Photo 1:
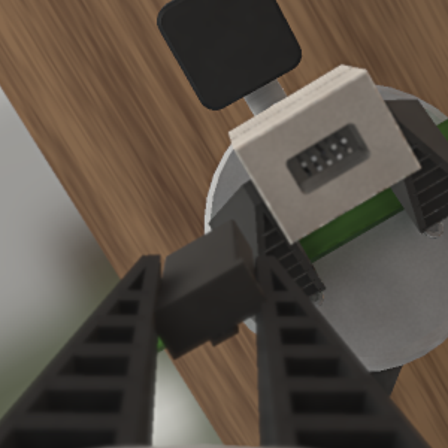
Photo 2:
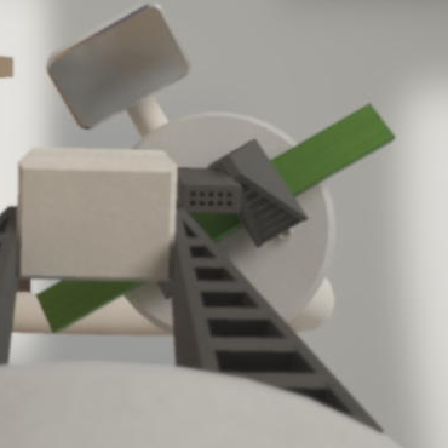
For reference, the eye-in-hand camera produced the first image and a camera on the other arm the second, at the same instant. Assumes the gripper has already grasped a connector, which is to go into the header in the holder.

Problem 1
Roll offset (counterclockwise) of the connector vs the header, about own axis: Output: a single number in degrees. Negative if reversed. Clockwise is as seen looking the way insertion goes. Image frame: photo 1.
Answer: 0

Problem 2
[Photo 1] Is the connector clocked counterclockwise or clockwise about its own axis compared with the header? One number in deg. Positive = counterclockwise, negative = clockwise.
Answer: 0

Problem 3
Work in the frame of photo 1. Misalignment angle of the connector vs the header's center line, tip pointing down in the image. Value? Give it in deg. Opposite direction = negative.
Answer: -1

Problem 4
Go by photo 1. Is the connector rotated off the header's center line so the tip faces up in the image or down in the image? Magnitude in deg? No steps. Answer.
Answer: 1 degree up

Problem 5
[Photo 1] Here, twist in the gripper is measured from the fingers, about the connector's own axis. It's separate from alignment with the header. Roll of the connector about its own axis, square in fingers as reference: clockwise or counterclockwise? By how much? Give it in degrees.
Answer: 31 degrees counterclockwise

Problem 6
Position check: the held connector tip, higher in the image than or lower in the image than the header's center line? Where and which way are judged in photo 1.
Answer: lower

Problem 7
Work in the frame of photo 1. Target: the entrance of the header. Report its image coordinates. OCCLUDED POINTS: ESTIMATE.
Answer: (328, 159)

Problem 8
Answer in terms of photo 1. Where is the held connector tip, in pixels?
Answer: (208, 254)

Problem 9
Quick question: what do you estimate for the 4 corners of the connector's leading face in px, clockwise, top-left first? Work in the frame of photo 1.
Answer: (163, 257), (233, 217), (253, 251), (184, 290)

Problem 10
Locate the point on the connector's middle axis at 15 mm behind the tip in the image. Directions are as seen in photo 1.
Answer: (208, 285)

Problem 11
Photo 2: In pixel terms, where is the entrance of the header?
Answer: (96, 196)

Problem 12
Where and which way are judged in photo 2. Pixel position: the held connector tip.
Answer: (211, 198)

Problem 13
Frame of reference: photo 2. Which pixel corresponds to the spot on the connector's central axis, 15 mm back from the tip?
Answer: (201, 187)

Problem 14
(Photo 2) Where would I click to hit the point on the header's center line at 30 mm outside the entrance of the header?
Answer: (97, 174)

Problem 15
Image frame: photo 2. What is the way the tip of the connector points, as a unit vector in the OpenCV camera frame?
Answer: [0.02, 0.08, -1.00]

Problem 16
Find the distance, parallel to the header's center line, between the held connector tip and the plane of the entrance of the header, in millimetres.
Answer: 9 mm

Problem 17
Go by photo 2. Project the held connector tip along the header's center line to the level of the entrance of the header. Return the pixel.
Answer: (218, 206)

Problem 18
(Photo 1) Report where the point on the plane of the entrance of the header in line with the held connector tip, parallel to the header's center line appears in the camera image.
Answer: (207, 239)
